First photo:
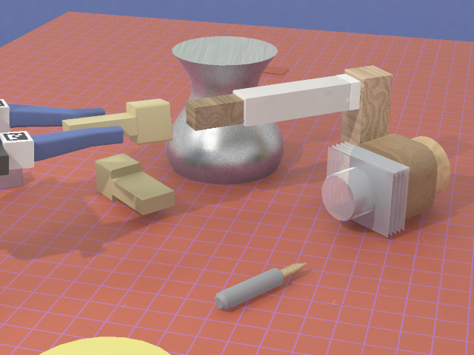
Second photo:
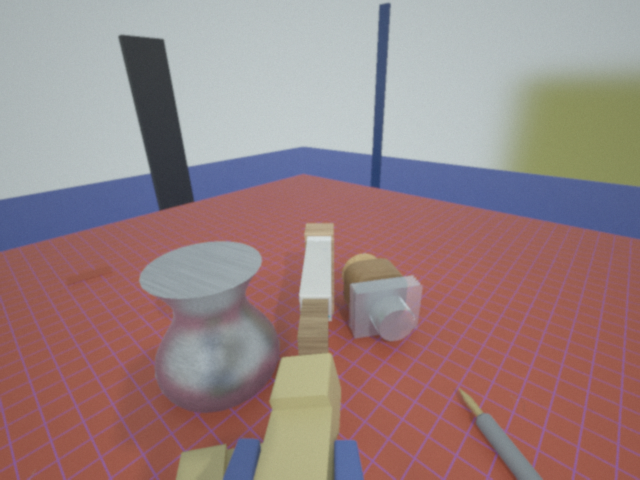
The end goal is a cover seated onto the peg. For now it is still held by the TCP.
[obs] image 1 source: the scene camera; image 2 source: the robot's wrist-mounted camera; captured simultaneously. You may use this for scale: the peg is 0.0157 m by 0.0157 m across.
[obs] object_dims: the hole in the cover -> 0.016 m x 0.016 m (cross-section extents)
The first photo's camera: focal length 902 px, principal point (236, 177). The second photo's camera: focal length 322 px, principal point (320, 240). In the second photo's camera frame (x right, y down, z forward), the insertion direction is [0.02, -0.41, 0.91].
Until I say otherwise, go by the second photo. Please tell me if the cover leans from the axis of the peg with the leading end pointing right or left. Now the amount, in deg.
Right, 4°
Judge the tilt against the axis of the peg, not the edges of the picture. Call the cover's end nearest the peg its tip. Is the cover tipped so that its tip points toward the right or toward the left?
Its tip points toward the right.
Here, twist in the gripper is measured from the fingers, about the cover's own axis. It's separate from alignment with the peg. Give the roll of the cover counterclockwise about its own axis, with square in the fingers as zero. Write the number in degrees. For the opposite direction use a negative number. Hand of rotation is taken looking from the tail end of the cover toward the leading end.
+12
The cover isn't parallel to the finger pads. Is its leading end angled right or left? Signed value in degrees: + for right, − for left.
+4
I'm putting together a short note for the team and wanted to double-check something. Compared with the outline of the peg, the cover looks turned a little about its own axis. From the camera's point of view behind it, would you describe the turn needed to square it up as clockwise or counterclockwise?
Clockwise
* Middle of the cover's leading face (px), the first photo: (166, 119)
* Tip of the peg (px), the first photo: (190, 115)
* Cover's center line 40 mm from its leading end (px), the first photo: (104, 126)
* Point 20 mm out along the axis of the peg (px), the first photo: (161, 120)
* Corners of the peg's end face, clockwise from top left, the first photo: (185, 100), (195, 107), (195, 131), (186, 123)
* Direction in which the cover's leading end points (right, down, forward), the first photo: [0.93, -0.14, 0.33]
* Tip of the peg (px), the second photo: (313, 348)
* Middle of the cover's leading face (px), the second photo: (311, 374)
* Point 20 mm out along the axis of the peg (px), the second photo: (311, 379)
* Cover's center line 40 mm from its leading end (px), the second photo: (297, 462)
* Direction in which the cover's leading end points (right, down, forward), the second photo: [0.10, -0.42, 0.90]
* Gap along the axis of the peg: 0.0169 m
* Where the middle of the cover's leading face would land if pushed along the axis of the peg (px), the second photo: (313, 348)
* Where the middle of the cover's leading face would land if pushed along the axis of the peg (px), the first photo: (190, 115)
